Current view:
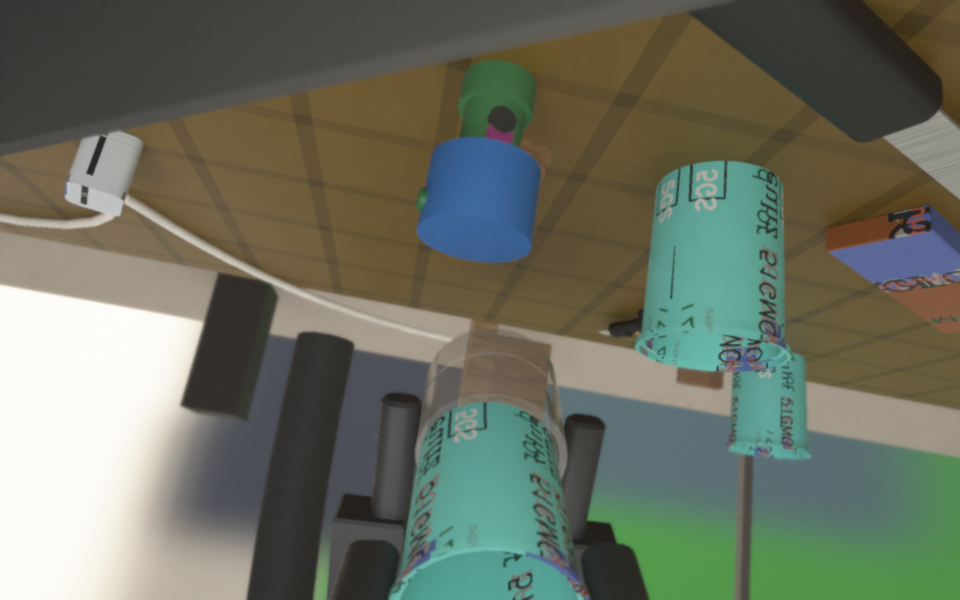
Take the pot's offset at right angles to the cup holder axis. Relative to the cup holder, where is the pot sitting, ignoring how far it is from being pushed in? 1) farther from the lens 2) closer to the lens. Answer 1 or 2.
2

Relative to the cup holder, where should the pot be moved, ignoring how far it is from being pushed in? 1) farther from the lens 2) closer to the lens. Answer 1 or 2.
1

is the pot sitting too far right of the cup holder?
no

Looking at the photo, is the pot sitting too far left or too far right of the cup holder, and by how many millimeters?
Too far left, 1 mm

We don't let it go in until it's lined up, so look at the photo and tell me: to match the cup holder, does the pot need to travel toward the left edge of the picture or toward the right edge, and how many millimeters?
Toward the right edge, 1 mm
